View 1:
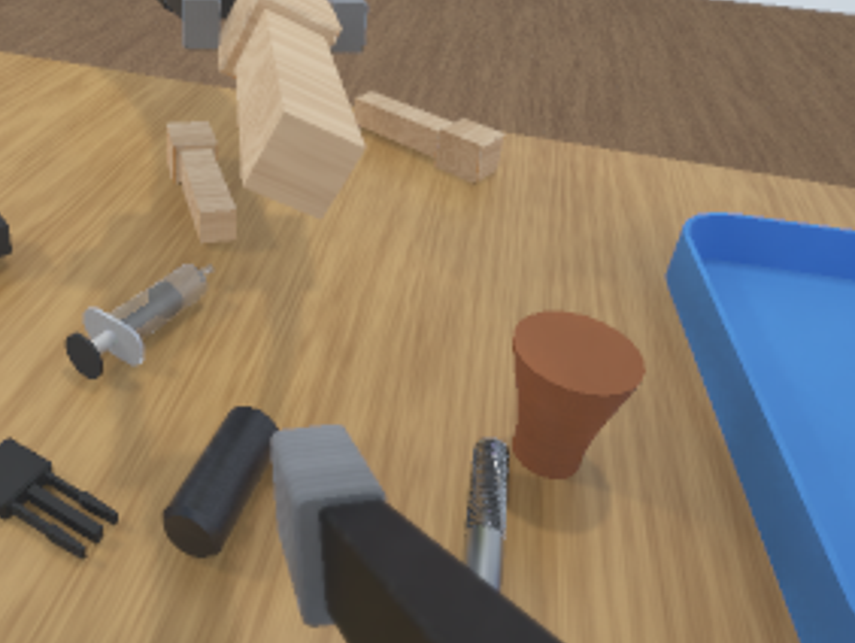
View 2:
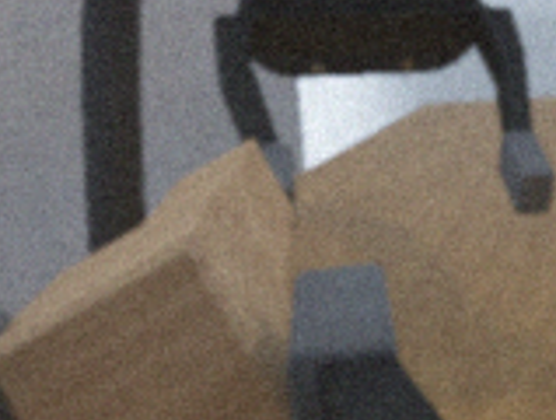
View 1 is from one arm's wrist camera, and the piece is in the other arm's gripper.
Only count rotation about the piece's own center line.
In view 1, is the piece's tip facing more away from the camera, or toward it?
toward
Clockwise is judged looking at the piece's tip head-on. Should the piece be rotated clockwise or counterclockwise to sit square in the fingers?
counterclockwise
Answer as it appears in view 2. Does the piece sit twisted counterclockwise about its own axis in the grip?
yes
